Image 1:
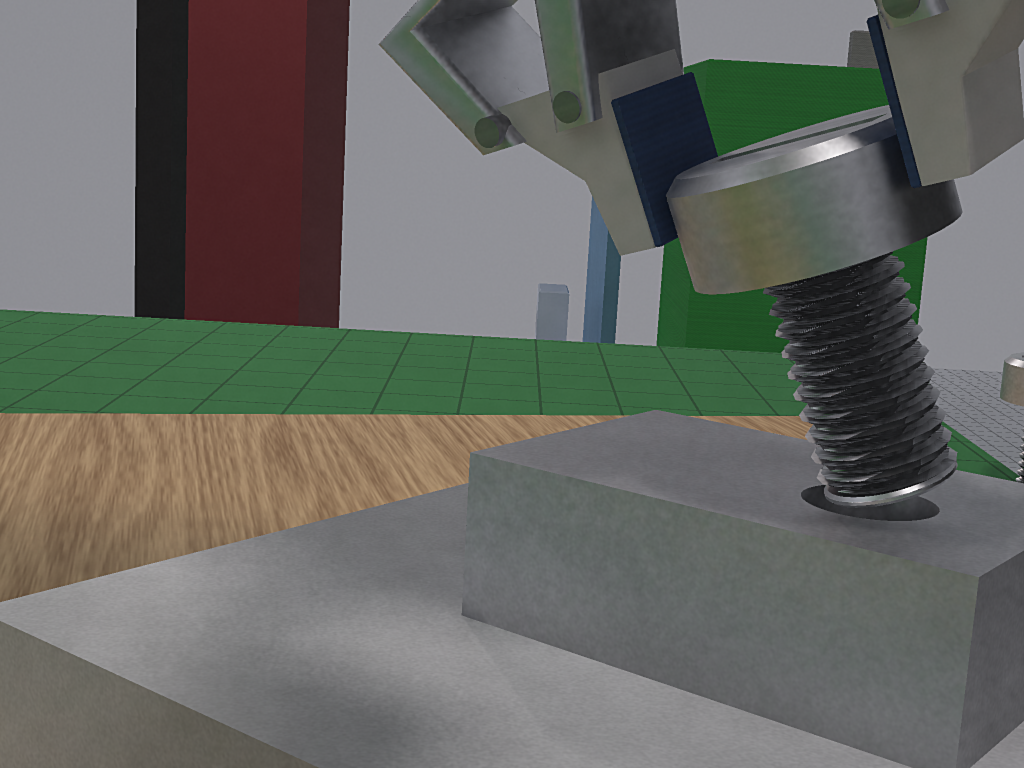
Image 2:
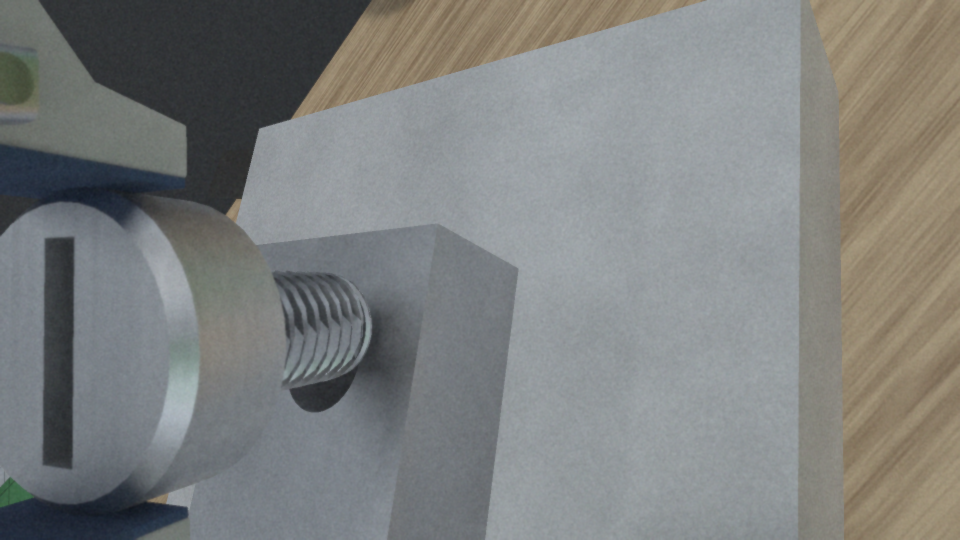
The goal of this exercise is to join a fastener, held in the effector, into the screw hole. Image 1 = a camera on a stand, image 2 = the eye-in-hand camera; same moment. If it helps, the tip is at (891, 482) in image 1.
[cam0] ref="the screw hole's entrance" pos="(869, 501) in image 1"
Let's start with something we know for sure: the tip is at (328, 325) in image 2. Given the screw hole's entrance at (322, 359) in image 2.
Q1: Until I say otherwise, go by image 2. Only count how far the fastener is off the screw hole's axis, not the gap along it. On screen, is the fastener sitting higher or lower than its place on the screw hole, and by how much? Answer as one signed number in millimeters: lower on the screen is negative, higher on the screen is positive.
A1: +6.4 mm

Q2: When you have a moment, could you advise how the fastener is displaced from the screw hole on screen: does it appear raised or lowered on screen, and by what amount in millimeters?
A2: Raised, 6.4 mm

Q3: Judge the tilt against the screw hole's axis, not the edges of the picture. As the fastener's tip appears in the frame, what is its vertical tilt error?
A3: Tip tilted up

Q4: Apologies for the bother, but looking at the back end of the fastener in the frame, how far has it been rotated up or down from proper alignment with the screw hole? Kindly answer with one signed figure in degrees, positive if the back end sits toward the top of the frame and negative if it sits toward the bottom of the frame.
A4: -13.8°
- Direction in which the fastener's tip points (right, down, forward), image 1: [0.31, 0.93, 0.18]
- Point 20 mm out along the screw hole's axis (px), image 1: (883, 371)

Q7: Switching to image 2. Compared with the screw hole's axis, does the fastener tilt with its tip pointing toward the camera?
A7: No
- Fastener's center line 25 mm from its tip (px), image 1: (844, 319)
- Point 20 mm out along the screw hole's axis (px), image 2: (234, 336)
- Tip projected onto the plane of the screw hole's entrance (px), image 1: (887, 516)
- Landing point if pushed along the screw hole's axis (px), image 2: (349, 331)
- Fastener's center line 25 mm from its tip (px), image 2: (229, 334)
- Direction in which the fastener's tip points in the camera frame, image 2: [0.38, 0.02, 0.92]
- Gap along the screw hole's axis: 5.2 mm

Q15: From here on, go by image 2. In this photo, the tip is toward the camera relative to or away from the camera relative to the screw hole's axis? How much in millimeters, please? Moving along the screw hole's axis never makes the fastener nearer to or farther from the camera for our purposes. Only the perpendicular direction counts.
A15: Toward, 5.0 mm

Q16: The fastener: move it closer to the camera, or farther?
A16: Farther

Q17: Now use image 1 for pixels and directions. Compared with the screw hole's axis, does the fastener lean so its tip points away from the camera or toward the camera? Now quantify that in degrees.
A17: Away, 6.5 deg

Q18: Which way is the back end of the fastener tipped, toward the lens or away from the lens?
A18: Toward the lens
